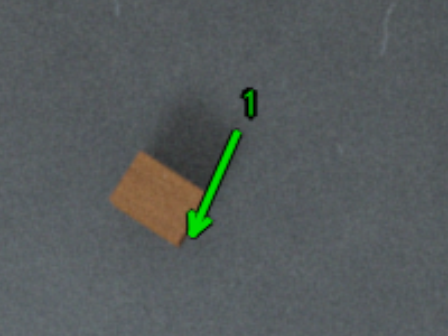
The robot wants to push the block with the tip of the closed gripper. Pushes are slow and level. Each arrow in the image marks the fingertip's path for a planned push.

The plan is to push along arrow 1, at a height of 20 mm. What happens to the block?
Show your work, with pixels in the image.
The push goes from (236, 133) to (192, 233).
In the image, it goes mostly down.
The center of mass is at (160, 200).
The push's line passes right of the center of mass.
Pushing down, right of the center of mass, turns it clockwise.
Answer: It slides, and turns clockwise by about 55° (seen from above).
